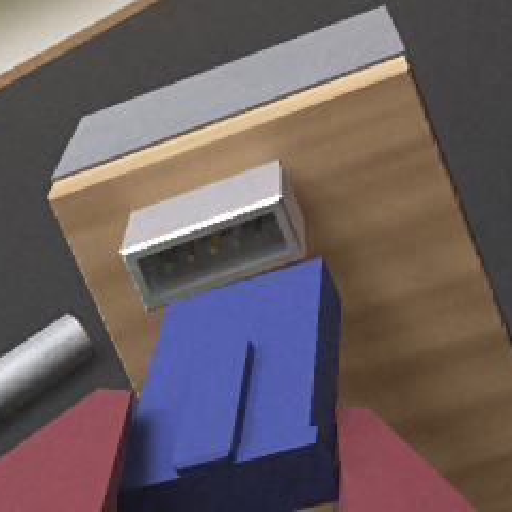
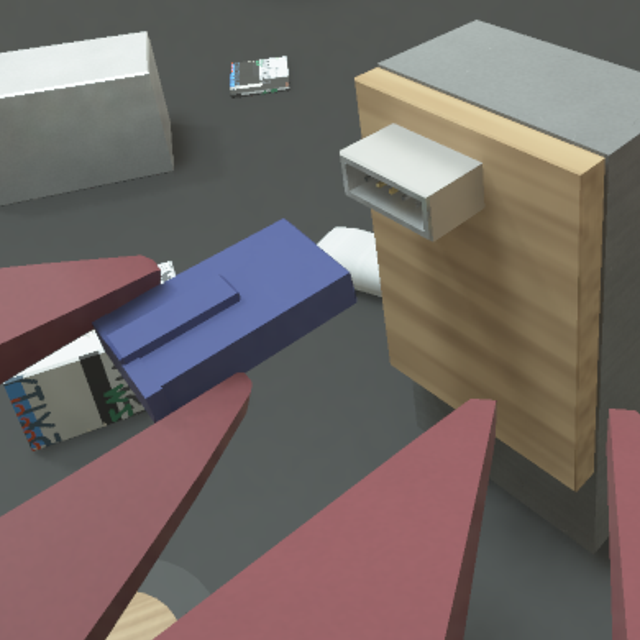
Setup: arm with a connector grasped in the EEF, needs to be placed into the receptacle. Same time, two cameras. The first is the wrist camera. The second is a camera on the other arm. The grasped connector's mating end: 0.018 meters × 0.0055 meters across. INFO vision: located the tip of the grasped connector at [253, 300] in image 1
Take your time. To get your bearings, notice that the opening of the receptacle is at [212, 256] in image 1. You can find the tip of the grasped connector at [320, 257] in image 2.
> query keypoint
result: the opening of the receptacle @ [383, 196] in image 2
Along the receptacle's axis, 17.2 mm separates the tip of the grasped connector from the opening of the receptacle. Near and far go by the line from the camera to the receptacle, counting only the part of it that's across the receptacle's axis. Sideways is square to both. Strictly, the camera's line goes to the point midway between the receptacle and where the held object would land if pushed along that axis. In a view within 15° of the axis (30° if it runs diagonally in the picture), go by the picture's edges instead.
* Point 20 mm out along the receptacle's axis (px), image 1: [203, 339]
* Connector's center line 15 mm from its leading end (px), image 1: [238, 391]
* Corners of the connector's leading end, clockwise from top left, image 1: [168, 301], [322, 255], [341, 298], [188, 342]
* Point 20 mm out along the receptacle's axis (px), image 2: [280, 256]
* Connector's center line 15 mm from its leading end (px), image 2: [223, 314]
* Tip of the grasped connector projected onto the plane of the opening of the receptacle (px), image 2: [408, 204]
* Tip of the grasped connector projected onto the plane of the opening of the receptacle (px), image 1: [255, 232]

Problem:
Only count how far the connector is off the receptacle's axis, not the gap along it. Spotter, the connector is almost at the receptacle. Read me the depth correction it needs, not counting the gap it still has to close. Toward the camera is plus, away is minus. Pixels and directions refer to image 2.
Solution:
-5.3 mm

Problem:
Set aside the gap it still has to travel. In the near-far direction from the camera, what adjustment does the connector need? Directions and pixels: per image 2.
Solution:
Move it farther from the camera.

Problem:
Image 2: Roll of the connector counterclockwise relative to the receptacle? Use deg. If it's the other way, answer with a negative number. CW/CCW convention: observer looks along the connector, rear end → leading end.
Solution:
1

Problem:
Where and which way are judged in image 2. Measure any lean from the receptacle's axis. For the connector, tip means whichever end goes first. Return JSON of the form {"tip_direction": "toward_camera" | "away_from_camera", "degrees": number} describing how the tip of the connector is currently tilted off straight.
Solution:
{"tip_direction": "toward_camera", "degrees": 8}

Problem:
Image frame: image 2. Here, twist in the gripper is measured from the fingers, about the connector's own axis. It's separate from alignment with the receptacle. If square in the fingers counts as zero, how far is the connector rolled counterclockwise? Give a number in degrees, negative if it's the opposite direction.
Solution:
26
